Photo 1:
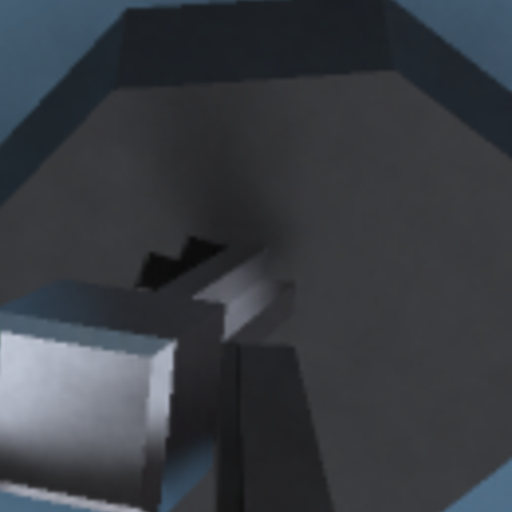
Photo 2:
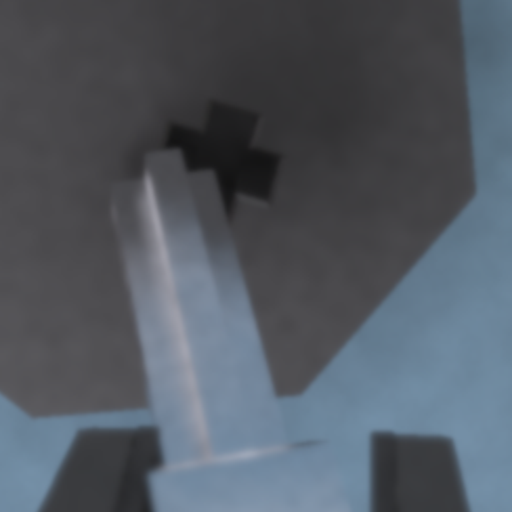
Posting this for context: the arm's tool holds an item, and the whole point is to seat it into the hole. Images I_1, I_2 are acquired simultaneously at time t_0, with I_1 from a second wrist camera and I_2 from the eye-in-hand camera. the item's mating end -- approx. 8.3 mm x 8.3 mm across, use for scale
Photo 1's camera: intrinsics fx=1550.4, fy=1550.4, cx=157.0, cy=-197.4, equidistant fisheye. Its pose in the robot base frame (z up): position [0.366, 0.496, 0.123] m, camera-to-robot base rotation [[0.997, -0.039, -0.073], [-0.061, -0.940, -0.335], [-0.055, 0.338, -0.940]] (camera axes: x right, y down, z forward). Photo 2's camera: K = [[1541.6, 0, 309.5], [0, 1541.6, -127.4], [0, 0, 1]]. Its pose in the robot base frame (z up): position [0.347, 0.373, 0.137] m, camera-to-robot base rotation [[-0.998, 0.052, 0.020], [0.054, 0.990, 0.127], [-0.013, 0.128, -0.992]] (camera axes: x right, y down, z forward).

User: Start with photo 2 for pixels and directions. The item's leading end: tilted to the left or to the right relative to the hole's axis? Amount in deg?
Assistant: Left, 21 deg
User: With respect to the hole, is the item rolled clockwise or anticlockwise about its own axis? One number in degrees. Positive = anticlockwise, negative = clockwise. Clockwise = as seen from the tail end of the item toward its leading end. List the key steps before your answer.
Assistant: Across its leading end, its midline runs from (110, 192) to (212, 179)
Matched to the hole, that would run from (112, 181) to (209, 190)
So it's rolled about 17° anticlockwise
Final answer: +17
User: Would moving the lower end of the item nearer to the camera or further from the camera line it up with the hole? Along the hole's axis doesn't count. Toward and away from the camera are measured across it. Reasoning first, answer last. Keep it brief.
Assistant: Photo 2: leading end at (161, 186), hole at (219, 164)
Photo 1: leading end at (247, 291), hole at (195, 286)
Let g be the gap along the axis, d the offset away from photo 2's camera, and s the offset to the right in photo 2
s ≈ -4.1 mm
In photo 2 it looks 2.6 mm out along the axis: 0.32 g + 0.95 d + 0.05 s = 2.6
In photo 1 it looks 0.2 mm out along the axis: 0.61 g - 0.77 d - 0.18 s = 0.2
Solving: g = 2.0 mm, d = 2.3 mm
Final answer: Nearer
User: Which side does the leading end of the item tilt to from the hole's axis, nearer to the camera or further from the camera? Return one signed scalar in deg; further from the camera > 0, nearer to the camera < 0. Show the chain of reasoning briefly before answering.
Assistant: Leading end at (161, 186)
20 mm back along its center line: (207, 385)
If it were straight, that would be at (129, 282)
The difference has a component of 95.2 px further from the camera
At about 13.73 px/mm, that's 95.2 / 13.73 = 6.9 mm
Its tail end leans asin(6.9 / 20) = 20° that way, so its leading end points nearer to the camera
Final answer: -20
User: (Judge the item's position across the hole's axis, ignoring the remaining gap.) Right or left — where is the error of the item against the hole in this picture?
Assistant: Left
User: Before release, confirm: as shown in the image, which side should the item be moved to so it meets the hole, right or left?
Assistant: Right
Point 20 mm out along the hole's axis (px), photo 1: (186, 441)
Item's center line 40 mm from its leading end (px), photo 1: (86, 408)
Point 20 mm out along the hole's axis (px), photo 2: (198, 256)
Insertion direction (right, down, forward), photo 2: [0.01, -0.13, 0.99]
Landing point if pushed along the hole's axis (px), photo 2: (164, 177)
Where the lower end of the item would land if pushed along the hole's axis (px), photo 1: (248, 277)
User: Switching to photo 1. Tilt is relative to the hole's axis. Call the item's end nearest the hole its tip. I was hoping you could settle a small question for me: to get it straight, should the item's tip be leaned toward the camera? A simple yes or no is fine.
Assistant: Yes
